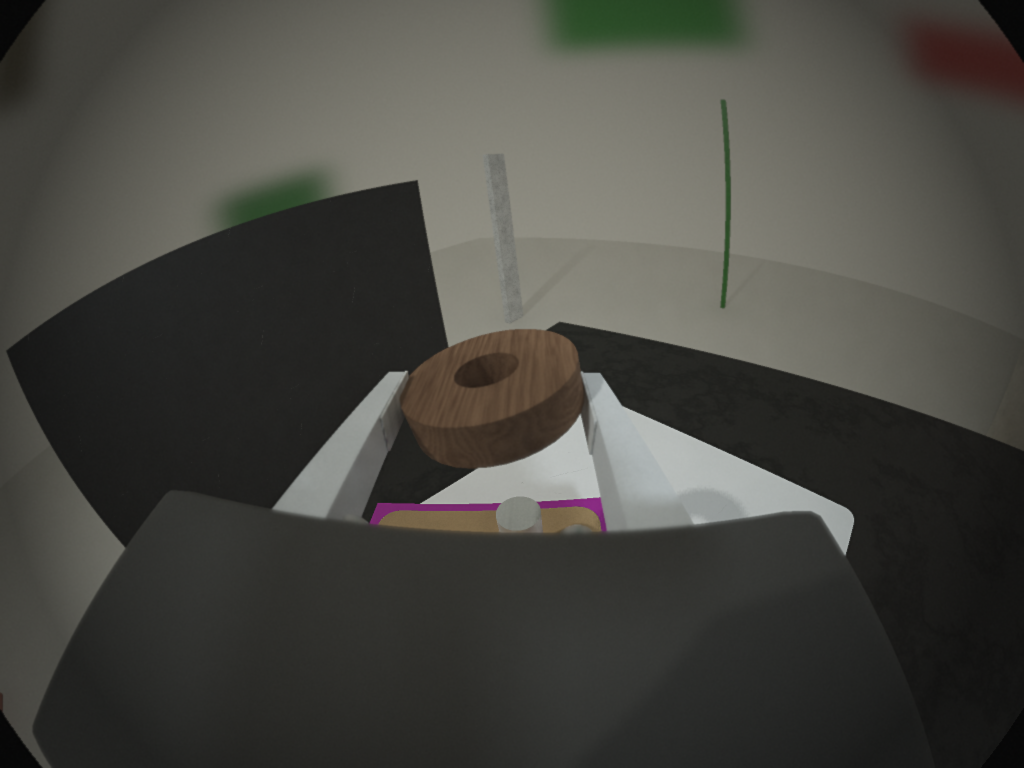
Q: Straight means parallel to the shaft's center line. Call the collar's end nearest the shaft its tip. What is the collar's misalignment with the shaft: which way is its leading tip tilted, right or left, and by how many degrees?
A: Right, 6.5 degrees

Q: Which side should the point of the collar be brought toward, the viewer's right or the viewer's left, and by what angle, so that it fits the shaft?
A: The viewer's left, 6.5°

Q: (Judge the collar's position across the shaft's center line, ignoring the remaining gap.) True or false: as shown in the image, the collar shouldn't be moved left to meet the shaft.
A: True

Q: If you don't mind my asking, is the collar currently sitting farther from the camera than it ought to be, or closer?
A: closer
